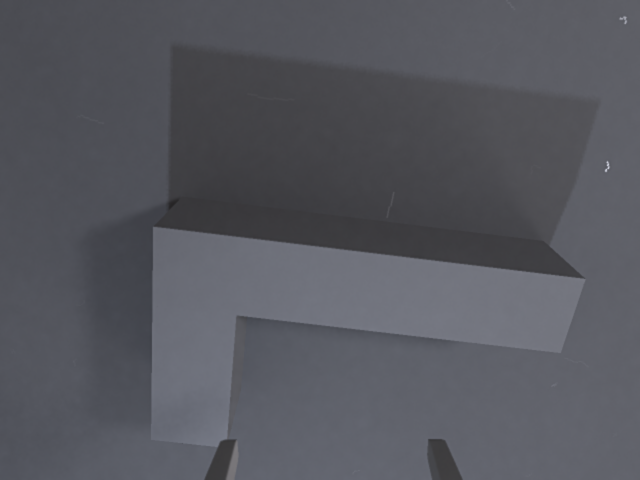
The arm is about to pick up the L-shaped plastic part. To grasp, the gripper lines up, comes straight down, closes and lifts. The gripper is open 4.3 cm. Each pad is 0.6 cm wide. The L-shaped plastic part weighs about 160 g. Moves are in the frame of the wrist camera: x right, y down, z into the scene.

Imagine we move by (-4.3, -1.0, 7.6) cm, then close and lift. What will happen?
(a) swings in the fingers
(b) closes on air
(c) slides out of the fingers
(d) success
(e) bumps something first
d

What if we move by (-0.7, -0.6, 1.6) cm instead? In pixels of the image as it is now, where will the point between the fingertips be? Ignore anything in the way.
(305, 397)

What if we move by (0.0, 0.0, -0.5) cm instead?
(332, 456)

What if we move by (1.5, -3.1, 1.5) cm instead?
(389, 300)

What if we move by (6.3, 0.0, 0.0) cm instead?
(612, 447)

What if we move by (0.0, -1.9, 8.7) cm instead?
(327, 310)

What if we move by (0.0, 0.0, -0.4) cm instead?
(332, 455)

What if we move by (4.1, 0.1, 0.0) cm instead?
(511, 452)
